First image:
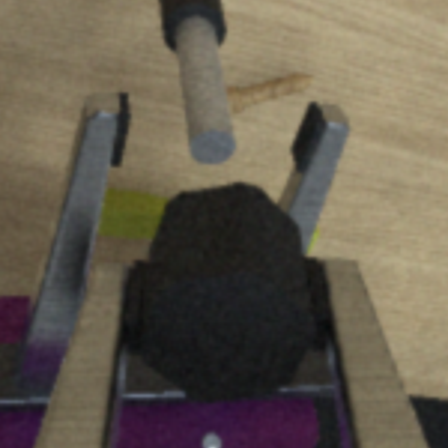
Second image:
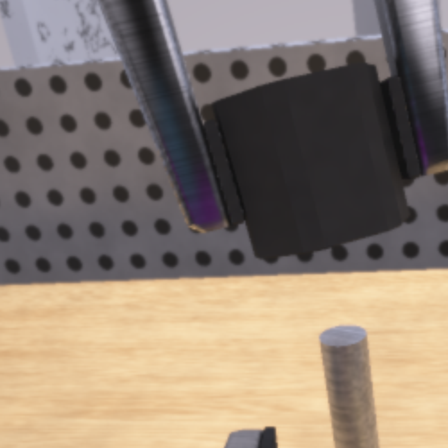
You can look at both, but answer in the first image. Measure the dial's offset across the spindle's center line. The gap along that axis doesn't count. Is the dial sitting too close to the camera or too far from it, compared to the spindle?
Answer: Too far
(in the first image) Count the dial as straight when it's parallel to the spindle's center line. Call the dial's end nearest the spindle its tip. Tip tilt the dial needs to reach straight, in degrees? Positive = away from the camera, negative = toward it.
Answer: -14°
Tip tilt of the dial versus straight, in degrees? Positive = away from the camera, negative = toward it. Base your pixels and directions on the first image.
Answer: +14°
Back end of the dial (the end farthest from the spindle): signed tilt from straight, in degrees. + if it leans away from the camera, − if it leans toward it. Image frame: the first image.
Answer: -14°
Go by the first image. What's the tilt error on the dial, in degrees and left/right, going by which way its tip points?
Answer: 4° right
